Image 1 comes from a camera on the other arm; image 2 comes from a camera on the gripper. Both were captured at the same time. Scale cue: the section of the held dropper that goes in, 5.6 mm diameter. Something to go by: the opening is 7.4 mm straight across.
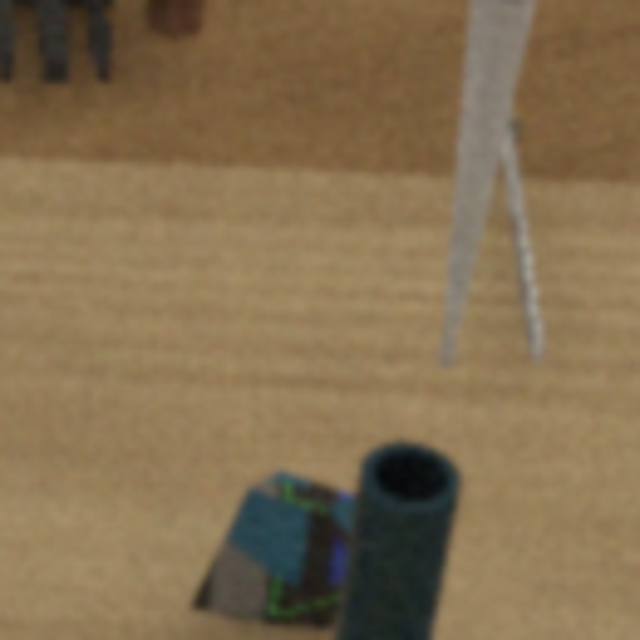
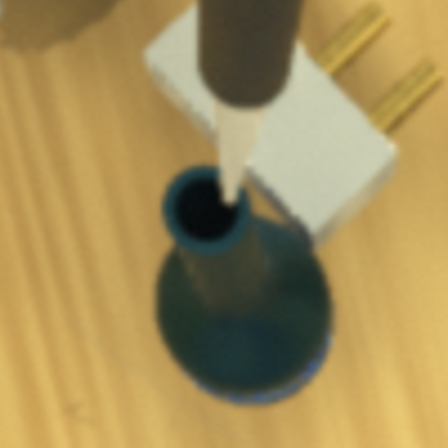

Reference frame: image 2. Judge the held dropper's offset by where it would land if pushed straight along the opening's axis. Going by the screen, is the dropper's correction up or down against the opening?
The correction is up on the screen.
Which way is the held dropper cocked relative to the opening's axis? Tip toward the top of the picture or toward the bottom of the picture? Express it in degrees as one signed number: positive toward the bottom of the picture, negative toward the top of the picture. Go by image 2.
+1
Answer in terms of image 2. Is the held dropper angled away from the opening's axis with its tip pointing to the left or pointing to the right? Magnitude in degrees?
Left, 6°
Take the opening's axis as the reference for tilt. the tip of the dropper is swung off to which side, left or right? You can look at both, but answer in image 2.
left
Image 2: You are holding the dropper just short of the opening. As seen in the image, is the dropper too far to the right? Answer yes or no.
Yes
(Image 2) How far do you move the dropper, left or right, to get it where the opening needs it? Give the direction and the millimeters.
3.5 mm left
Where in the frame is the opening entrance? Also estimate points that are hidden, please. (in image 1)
(410, 476)
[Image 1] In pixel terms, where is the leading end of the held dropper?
(445, 366)
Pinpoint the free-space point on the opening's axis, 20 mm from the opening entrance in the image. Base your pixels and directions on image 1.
(436, 318)
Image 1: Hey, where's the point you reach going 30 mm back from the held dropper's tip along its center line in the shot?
(489, 88)
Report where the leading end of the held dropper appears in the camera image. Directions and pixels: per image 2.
(229, 197)
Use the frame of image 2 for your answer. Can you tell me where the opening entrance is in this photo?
(206, 209)
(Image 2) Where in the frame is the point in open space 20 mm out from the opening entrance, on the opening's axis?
(187, 161)
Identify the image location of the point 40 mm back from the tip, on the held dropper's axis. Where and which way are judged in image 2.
(243, 67)
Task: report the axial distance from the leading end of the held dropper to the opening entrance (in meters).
0.0117 m
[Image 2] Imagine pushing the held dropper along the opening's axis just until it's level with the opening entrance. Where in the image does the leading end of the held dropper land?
(237, 223)
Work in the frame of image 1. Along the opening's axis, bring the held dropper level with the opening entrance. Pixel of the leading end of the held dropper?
(430, 455)
